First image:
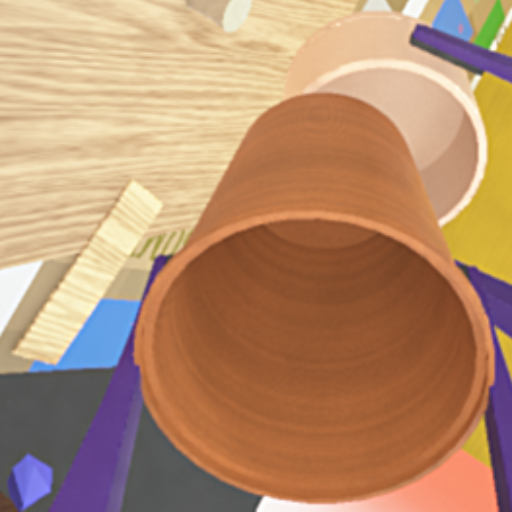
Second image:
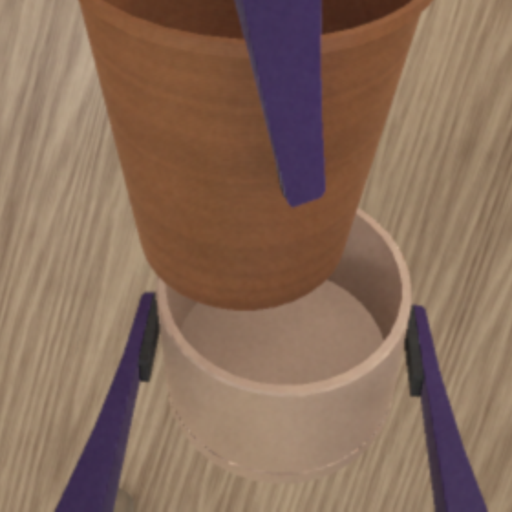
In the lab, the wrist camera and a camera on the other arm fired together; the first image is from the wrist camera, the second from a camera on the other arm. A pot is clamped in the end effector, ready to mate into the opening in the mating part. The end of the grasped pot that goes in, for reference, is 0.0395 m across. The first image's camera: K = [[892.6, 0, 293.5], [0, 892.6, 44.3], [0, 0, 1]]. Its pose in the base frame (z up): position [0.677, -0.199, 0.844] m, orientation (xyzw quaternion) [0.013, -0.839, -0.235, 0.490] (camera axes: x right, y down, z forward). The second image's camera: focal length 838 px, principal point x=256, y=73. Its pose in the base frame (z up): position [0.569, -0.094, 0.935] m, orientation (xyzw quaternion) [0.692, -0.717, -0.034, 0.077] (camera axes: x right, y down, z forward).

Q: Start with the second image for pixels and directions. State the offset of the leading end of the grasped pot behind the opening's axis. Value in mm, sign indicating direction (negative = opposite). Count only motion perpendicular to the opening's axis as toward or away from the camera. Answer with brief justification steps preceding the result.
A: The second image: tip at x=243, y=225, opening at x=283, y=277
The first image: tip at x=324, y=173, opening at x=380, y=156
Let g be the gap along the axis, d the offset away from the second image's camera, and s the offset to the right in the second image
s ≈ -7.7 mm
In the second image it looks 9.4 mm out along the axis: 0.61 g + 0.79 d + 0.03 s = 9.4
In the first image it looks 3.0 mm out along the axis: 0.5 g - 0.38 d - 0.78 s = 3.0
Solving: g = 2.1 mm, d = 10.6 mm
=> 10.6
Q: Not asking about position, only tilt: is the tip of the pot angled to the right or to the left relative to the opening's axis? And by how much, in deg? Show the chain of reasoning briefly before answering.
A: Tip at x=243, y=225
30 mm back along its center line: x=247, y=104
If it were straight, that would be at x=242, y=106
The difference has a component of 4.9 px to the right
At about 5.89 px/mm, that's 4.9 / 5.89 = 0.8 mm
Its tail end leans asin(0.8 / 30) = 2° that way, so its tip points to the left
=> 2° left
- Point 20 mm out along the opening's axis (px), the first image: x=385, y=205
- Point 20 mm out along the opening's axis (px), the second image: x=286, y=202
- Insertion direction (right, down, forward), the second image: [0.00, 0.78, 0.62]
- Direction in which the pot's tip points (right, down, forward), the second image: [-0.03, 0.80, 0.60]
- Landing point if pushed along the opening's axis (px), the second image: x=243, y=232
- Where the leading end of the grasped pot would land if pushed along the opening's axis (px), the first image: x=324, y=169
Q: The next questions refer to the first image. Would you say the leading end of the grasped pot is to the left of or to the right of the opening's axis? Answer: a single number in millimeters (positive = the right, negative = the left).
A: -12.7
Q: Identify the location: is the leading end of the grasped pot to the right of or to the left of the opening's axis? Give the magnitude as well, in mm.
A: 12.7 mm left
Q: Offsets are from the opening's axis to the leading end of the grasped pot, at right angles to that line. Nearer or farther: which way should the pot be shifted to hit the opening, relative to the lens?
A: Nearer
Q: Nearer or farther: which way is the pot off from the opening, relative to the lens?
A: Farther
